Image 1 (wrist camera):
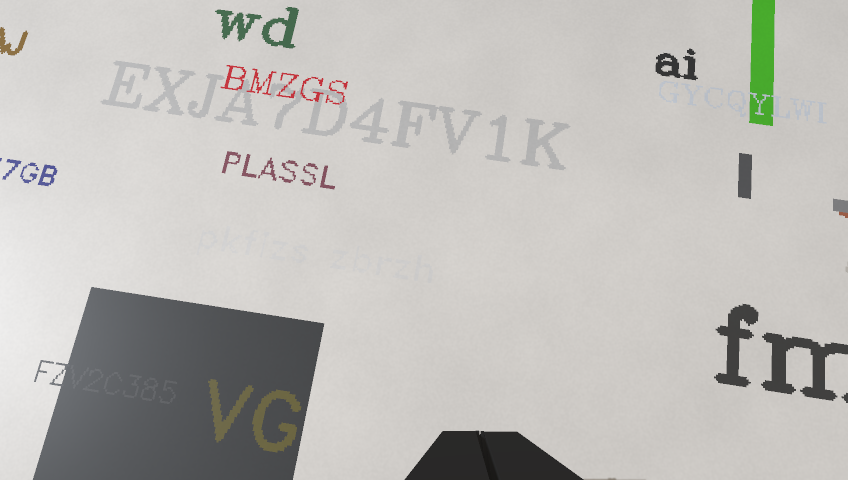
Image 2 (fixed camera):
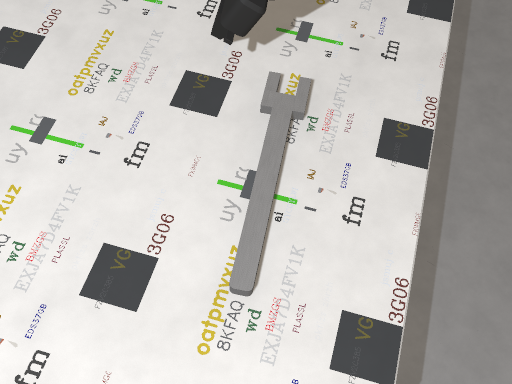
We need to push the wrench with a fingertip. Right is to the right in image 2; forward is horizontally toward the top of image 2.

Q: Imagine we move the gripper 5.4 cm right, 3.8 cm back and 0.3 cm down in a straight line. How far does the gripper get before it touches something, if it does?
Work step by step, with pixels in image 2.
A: Path of the gripper's tip: [216, 33] to [259, 58]
Height above the table: 3.3 cm to 3.0 cm
Nothing is in the way.
Answer: All the way
